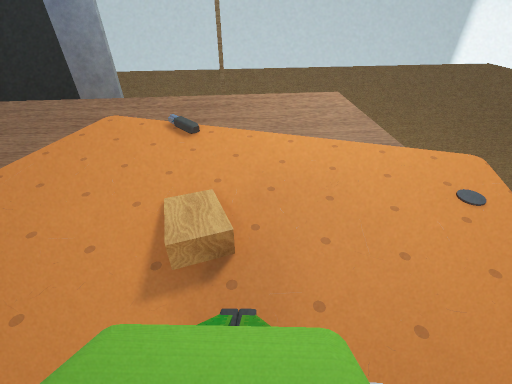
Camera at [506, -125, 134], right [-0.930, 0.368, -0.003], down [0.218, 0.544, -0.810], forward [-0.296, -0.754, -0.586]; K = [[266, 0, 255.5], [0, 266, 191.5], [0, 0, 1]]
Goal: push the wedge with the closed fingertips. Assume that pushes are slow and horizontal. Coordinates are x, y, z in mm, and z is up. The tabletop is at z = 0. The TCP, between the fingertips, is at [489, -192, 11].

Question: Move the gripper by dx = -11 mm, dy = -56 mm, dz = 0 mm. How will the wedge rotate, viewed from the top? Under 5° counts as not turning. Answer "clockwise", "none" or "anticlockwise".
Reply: anticlockwise

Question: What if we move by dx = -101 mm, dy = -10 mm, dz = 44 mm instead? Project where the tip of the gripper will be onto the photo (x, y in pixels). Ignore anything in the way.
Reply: [412, 184]

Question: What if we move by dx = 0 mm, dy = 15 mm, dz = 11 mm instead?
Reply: [249, 335]
